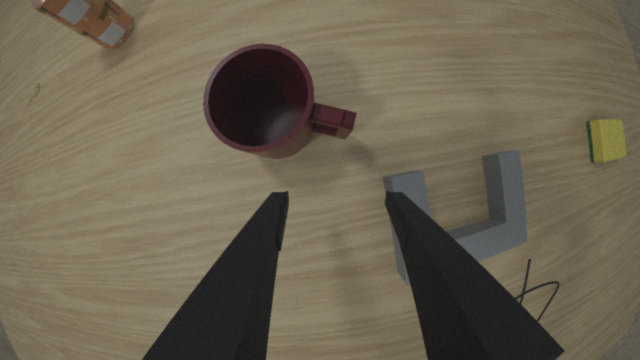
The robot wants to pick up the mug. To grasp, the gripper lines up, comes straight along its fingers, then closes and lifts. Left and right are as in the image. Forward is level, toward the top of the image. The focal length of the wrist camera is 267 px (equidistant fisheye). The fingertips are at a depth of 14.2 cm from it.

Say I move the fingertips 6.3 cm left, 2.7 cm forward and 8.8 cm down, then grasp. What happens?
A finger hits the mug on the way in.

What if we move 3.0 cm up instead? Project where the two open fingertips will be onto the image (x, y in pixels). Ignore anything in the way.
(279, 204) and (401, 204)

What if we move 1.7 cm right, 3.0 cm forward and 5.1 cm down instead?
(320, 148) and (390, 149)

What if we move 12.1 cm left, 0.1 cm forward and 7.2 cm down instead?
(166, 186) and (217, 187)

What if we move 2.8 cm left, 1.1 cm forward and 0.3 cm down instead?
(239, 176) and (332, 176)

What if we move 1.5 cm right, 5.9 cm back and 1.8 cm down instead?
(317, 285) and (396, 282)

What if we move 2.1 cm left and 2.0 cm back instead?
(252, 233) and (347, 235)

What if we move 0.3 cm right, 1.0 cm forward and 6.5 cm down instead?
(302, 176) and (368, 176)

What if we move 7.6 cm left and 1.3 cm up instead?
(154, 197) and (239, 199)
